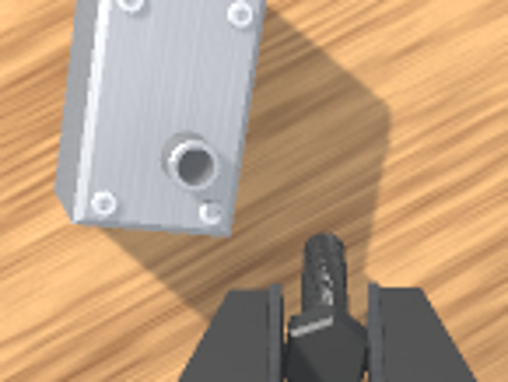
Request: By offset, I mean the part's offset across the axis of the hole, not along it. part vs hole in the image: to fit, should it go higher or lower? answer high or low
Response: low
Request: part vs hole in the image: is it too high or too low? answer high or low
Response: high
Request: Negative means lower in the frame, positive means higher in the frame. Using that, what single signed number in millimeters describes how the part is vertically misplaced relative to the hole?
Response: +7 mm
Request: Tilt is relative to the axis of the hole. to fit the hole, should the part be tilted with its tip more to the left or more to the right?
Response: left
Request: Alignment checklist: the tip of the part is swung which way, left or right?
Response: right
